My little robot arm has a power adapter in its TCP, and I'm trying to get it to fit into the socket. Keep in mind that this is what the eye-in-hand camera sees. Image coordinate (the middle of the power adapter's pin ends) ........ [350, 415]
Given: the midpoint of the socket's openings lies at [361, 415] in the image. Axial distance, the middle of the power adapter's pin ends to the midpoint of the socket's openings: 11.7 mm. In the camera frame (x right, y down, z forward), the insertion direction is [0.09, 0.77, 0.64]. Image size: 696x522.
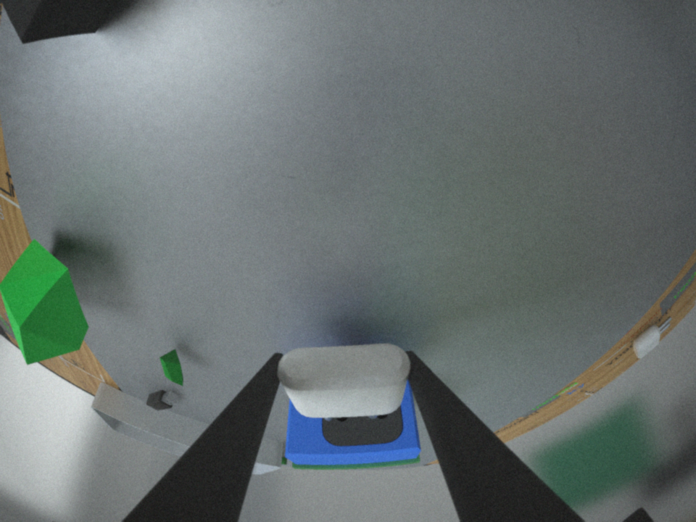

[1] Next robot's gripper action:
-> Move the power adapter 4.9 mm to the right and 3.3 mm further from the camera. Then push it straight in.

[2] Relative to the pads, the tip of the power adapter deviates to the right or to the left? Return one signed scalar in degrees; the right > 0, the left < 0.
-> 4.0

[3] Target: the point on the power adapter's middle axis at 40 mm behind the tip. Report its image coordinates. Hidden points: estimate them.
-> [344, 374]
